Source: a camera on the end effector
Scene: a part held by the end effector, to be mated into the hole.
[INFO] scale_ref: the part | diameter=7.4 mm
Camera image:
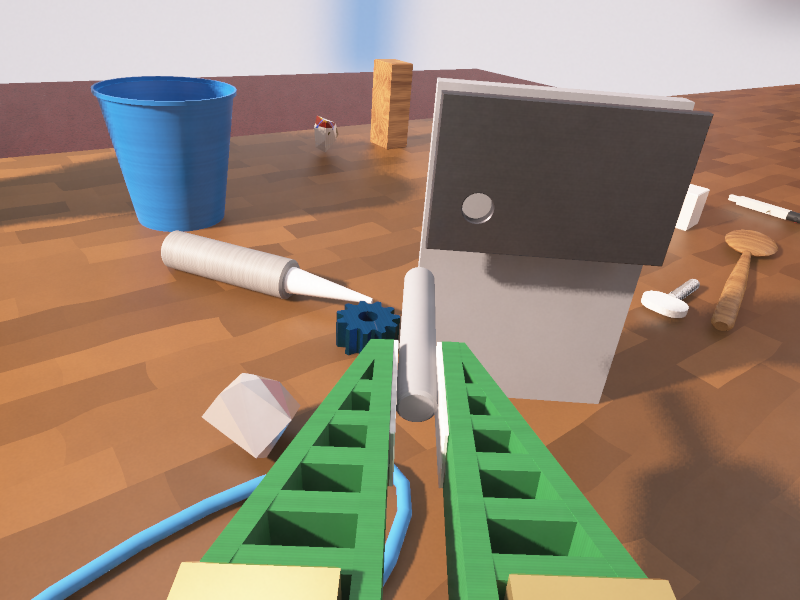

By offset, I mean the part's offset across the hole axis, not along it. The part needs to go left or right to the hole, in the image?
Right
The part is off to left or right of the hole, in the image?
Left
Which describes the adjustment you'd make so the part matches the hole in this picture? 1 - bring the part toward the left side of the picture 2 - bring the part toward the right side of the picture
2
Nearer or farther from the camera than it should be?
farther
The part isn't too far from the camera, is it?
Yes, it is.
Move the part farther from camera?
No
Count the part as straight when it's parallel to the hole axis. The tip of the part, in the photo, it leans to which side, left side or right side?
right
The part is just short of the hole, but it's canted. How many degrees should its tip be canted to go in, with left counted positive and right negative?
+2°
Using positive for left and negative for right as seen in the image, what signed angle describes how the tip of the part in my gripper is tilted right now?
-2°
